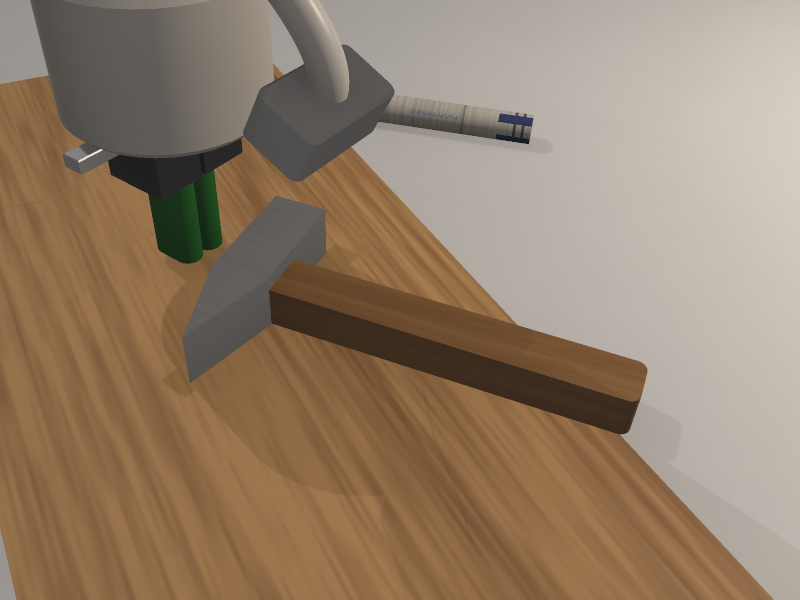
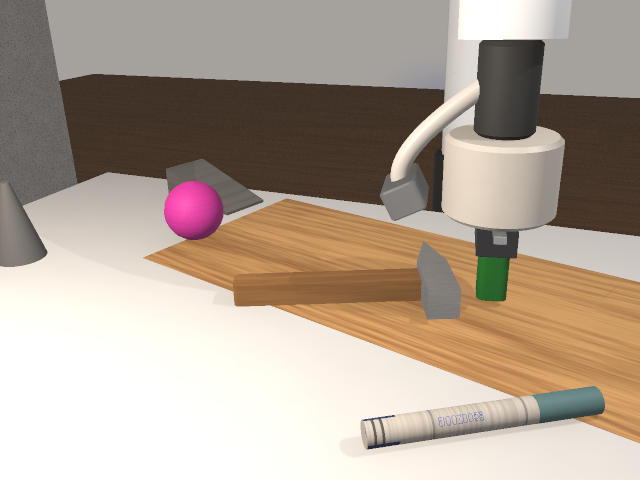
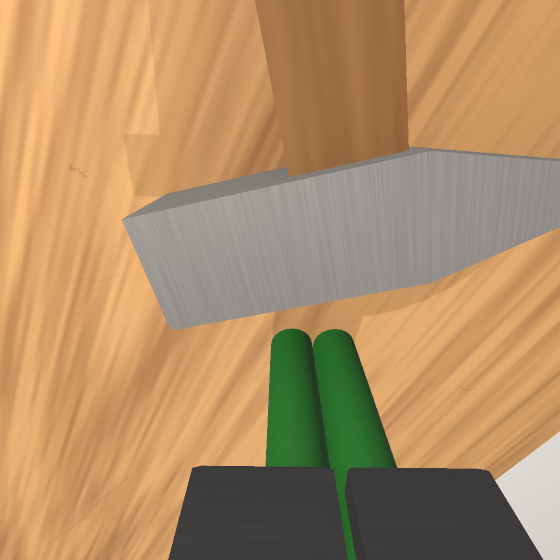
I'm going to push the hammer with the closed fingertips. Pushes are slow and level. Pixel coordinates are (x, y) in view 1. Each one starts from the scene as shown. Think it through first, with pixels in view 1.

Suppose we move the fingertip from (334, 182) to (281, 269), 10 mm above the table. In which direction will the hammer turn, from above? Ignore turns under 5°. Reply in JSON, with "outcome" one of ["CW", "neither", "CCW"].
Center of mass: (277, 279)
Looking along the push, its line passes 2 mm right of the center of mass.
That leaves almost no lever to turn it.
Answer: {"outcome": "neither"}

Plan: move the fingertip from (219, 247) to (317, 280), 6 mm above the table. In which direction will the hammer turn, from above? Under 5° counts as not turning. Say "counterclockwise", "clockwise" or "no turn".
Center of mass: (277, 279)
Looking along the push, its line passes 13 mm left of the center of mass.
Pushing on the left turns it clockwise.
Answer: clockwise

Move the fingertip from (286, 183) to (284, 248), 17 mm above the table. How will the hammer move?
Center of mass: (277, 279)
Looking along the push, its line passes 3 mm left of the center of mass.
That leaves almost no lever to turn it.
Answer: It slides along with almost no turn.

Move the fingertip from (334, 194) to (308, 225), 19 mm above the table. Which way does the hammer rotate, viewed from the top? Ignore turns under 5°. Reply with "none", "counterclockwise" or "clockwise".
Center of mass: (277, 279)
The line of the push goes through the center of mass.
That leaves almost no lever to turn it.
Answer: none
